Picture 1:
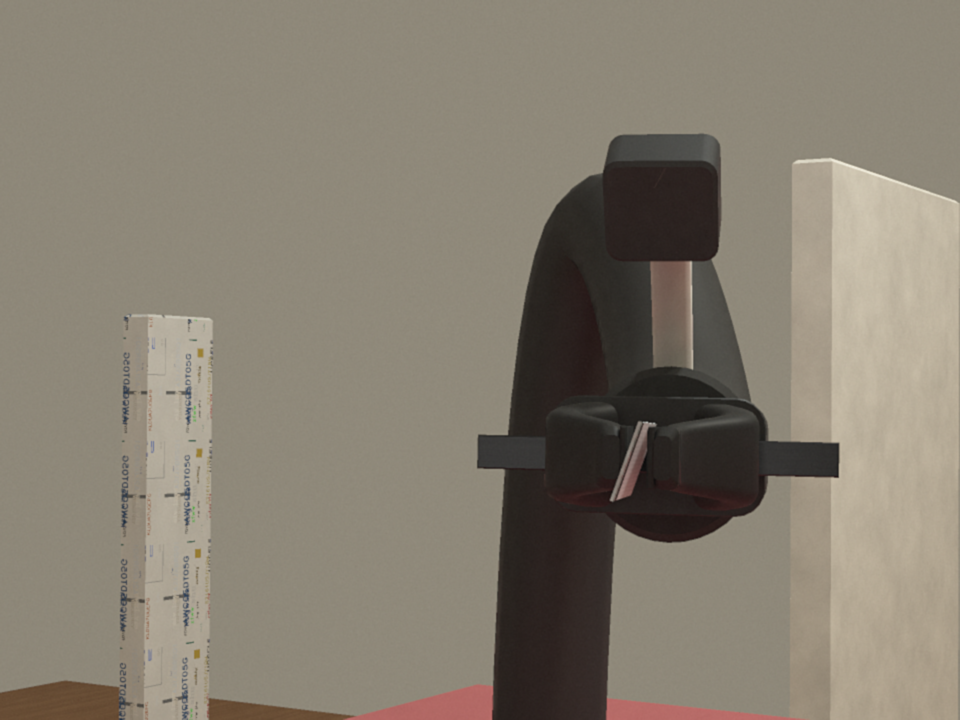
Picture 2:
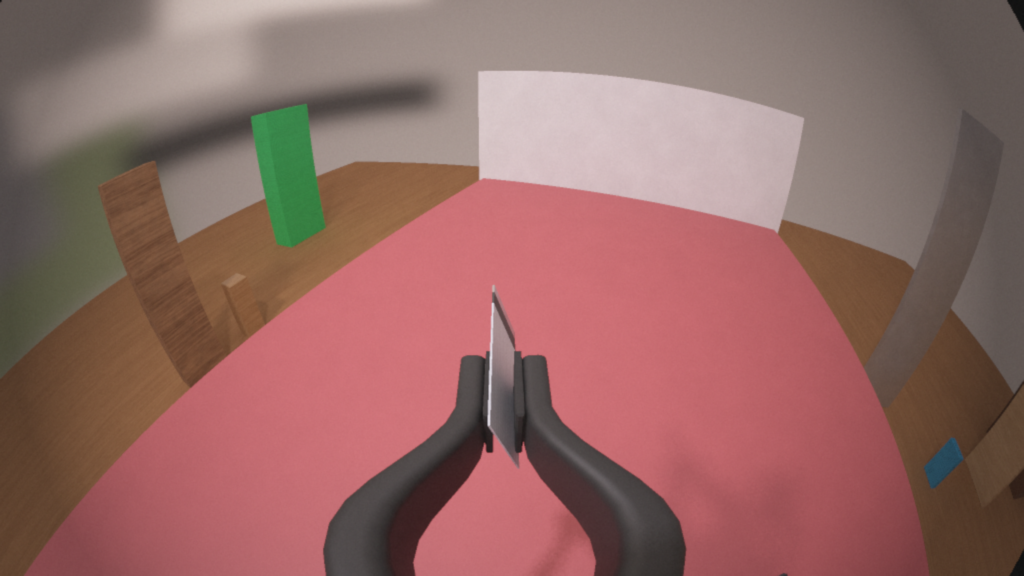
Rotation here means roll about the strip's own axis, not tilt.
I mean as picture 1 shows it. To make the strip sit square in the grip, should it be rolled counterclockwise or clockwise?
counterclockwise
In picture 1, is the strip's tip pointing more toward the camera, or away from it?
toward
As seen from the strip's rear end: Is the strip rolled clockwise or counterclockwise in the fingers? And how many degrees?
counterclockwise, 19°
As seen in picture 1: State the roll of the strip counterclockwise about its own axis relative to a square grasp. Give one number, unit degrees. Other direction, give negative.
-19
